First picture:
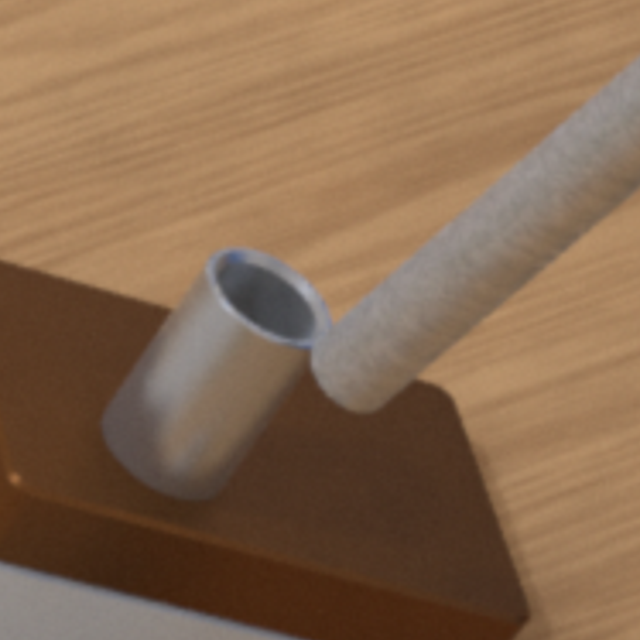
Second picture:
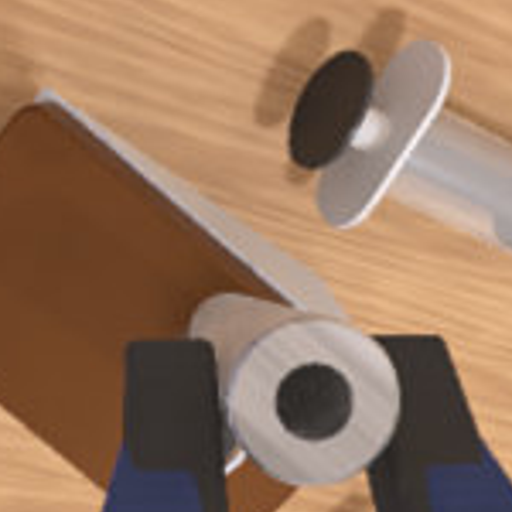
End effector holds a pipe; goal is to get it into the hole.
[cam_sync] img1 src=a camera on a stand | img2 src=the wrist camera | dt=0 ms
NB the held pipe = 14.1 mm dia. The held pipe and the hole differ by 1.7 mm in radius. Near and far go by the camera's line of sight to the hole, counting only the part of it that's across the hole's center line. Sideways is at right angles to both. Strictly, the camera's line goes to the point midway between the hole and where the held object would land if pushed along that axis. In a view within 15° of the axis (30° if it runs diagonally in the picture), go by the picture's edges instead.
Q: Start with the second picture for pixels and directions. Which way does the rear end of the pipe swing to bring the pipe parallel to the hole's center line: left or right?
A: Left
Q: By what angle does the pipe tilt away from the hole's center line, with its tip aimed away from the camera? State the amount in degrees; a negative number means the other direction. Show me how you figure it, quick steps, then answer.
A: Tip at [229, 332]
50 mm back along its center line: [251, 350]
If it were straight, that would be at [196, 427]
The difference has a component of 86.9 px closer to the camera
At about 6.87 px/mm, that's 86.9 / 6.87 = 12.6 mm
Its rear end leans asin(12.6 / 50) = 15° that way, so its tip points farther from the camera
=> 15
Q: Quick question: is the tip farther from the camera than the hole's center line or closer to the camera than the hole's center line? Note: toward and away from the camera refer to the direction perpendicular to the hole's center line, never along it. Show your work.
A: The second picture: tip at [229, 332], hole at [194, 425]
The first picture: tip at [349, 372], hole at [270, 295]
Let g be the gap along the axis, d the offset away from the second picture's camera, and s the offset to the right in the second picture
s ≈ 0.4 mm
In the second picture it looks -17.6 mm out along the axis: 0.36 g + 0.93 d = -17.6
In the first picture it looks -2.9 mm out along the axis: 0.86 g + 0.29 d - 0.42 s = -2.9
Solving: g = 3.7 mm, d = -20.4 mm
=> Closer
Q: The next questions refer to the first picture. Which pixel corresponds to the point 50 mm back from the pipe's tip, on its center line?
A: [546, 202]
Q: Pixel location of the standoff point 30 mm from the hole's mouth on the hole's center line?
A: [368, 156]
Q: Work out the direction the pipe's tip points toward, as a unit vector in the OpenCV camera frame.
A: [-0.46, 0.51, 0.73]
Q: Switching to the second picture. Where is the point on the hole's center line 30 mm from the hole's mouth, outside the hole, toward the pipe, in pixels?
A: [172, 487]
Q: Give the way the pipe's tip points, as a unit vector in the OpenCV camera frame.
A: [-0.01, -0.06, 1.00]
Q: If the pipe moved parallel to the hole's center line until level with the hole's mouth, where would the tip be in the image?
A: [231, 327]
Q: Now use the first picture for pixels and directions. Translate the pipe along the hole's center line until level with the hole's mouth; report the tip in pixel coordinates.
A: [337, 389]
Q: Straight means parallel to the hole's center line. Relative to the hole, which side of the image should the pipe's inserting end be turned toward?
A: Right
